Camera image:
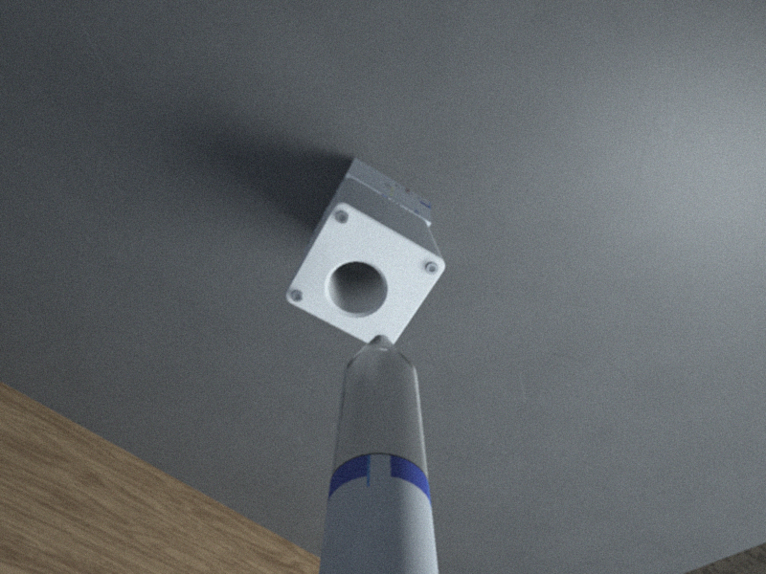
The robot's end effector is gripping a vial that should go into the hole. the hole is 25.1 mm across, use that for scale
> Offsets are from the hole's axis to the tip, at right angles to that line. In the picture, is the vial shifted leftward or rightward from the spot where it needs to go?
It's shifted rightward.

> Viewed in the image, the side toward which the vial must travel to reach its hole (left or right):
Left
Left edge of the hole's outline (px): (327, 288)
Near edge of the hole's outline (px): (357, 262)
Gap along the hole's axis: 39 mm

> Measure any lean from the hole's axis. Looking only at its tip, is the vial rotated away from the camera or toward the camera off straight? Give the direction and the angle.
Toward the camera, 6°

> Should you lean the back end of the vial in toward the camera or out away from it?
toward
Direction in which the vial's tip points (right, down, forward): [0.01, -0.45, 0.89]
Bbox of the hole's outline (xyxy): [327, 262, 384, 314]
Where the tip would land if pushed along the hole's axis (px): (379, 300)
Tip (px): (380, 341)
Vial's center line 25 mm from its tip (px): (380, 385)
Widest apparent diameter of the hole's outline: 57 px
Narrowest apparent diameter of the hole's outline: 52 px

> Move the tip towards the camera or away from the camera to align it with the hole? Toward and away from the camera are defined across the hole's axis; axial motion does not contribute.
Towards

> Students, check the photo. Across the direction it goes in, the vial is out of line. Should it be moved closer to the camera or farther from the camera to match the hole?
Closer
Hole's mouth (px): (356, 289)
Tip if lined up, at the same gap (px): (351, 328)
